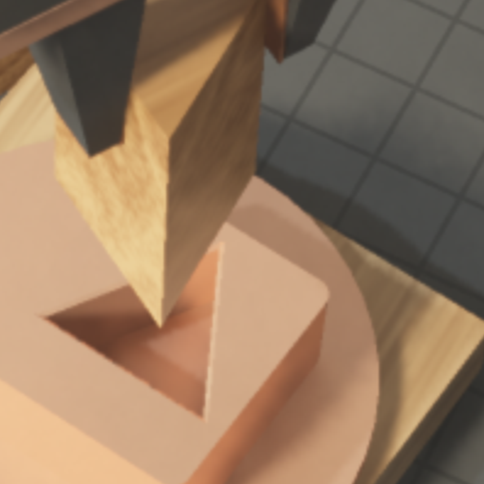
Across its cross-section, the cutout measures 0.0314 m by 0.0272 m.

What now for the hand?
Twist the grasped piece 23 degrees counterclockwise, as seen from its back end. Move the grasped piece 1 mm right and 3 mm away from the camera. Then guide it straight in.

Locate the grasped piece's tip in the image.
(157, 225)

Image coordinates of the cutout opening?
(155, 325)

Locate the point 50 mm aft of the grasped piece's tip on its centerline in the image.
(164, 43)

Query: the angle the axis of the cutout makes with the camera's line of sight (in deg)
29 degrees

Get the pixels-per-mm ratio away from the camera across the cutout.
5.4

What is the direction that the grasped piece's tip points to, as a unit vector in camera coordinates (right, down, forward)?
[-0.06, 0.52, 0.85]

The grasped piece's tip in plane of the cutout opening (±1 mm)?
no

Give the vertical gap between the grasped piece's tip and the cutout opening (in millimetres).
38 mm

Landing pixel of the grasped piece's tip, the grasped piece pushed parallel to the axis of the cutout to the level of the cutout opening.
(150, 343)

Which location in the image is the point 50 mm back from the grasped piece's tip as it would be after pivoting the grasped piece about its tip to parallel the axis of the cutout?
(167, 43)

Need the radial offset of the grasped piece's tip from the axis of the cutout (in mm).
3 mm
